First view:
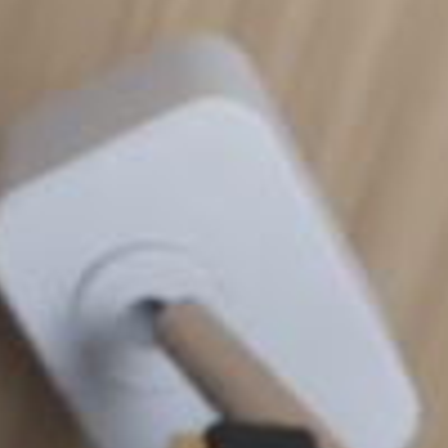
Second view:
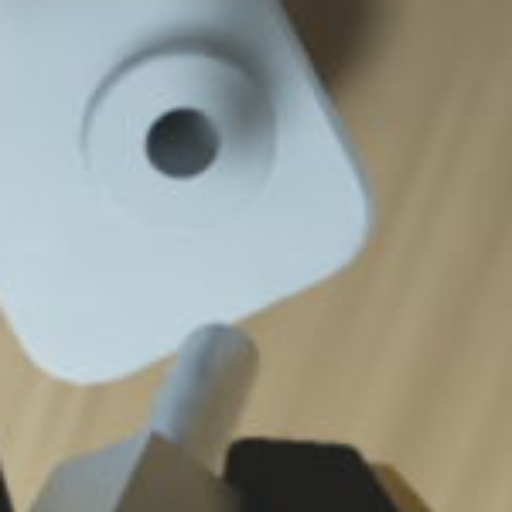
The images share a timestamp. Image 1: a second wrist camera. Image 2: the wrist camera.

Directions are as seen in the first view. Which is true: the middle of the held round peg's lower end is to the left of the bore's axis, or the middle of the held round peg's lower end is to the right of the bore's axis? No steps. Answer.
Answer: Right
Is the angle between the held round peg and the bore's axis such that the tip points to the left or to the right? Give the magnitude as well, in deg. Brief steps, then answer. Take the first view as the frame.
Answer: Tip at [183, 326]
10 mm back along its center line: [226, 373]
If it were straight, that would be at [189, 371]
The difference has a component of 36.8 px to the right
At about 10.74 px/mm, that's 36.8 / 10.74 = 3.4 mm
Its rear end leans asin(3.4 / 10) = 20° that way, so its tip points to the left
Answer: 20 degrees left
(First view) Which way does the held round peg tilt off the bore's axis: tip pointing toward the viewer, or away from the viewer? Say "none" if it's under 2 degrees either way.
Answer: Toward
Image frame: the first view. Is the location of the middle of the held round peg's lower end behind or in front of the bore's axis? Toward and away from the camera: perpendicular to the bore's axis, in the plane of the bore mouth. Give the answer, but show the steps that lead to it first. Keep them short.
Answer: The first view: tip at [183, 326], bore at [149, 324]
The second view: tip at [219, 361], bore at [182, 143]
Let g be the gap along the axis, d the offset away from the first view's camera, and s the offset to the right in the first view
s ≈ 3.5 mm
In the first view it looks 0.4 mm out along the axis: 0.43 g + 0.91 d - 0.02 s = 0.4
In the second view it looks 15.9 mm out along the axis: 0.34 g - 0.79 d - 0.51 s = 15.9
Solving: g = 25.4 mm, d = -11.5 mm
Answer: In front
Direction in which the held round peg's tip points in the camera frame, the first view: [-0.30, -0.34, 0.89]
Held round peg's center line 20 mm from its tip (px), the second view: [185, 439]
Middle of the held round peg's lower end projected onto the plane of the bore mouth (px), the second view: [154, 262]
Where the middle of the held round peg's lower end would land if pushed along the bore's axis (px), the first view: [169, 229]
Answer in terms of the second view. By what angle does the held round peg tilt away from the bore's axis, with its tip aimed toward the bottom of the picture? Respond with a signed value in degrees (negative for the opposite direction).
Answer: 3
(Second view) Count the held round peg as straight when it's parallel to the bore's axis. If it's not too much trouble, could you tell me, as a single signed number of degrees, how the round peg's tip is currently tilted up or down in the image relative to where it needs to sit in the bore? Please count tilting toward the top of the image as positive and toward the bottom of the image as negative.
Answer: -3°
